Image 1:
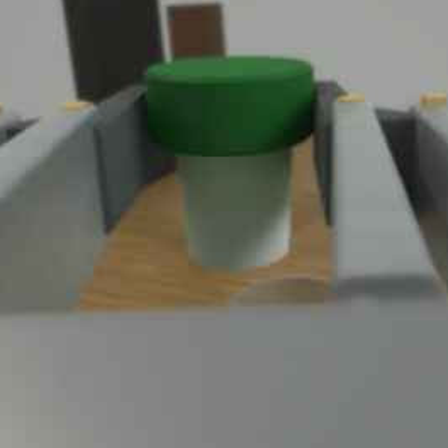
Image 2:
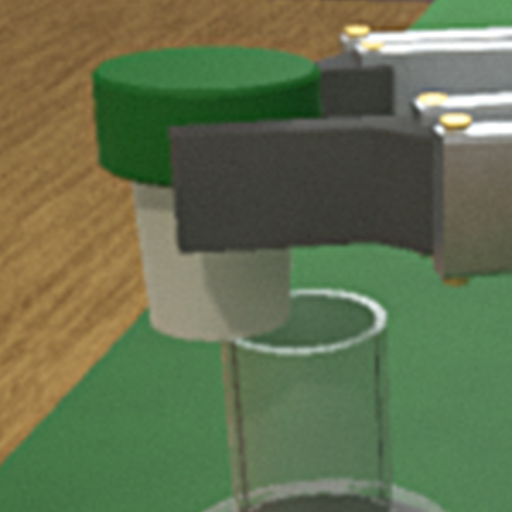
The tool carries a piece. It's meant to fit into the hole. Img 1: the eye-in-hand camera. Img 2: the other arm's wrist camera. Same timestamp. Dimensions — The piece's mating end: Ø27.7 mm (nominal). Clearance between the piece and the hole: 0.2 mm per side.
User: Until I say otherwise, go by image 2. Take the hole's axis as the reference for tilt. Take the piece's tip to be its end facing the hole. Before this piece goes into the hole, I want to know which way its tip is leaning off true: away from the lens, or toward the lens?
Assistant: Toward the lens
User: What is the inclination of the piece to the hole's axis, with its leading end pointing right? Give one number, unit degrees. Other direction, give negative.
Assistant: -1
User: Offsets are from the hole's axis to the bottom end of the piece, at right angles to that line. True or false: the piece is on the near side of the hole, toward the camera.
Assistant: True
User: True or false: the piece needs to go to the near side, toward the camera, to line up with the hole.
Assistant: False
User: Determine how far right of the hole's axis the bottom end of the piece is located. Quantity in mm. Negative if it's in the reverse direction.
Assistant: -15.2
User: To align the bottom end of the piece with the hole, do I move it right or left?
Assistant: Right
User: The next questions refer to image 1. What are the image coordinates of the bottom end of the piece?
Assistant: (239, 247)
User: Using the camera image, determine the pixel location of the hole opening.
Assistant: (293, 305)
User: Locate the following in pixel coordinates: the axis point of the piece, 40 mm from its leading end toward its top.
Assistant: (231, 90)
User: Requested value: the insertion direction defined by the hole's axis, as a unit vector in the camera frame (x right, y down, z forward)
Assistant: [0.05, 0.97, 0.25]
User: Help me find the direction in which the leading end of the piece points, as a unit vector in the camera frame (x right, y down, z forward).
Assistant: [0.01, 0.96, 0.28]
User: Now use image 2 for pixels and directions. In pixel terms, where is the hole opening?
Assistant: (303, 320)
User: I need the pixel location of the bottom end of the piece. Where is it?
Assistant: (220, 316)
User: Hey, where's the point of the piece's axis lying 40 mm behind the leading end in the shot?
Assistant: (208, 100)
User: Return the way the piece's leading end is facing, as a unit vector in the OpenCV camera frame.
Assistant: [-0.02, 0.93, 0.36]
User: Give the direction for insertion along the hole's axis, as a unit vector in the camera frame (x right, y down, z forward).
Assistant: [-0.01, 0.92, 0.39]
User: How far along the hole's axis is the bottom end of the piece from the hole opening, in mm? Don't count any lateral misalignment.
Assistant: 7.9 mm
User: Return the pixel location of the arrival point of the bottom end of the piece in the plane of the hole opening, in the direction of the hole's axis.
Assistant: (223, 355)
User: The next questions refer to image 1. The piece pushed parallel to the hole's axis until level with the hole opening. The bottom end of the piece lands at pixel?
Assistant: (242, 276)
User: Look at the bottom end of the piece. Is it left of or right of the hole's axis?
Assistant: Left
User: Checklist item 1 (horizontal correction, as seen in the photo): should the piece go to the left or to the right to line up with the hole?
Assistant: Right
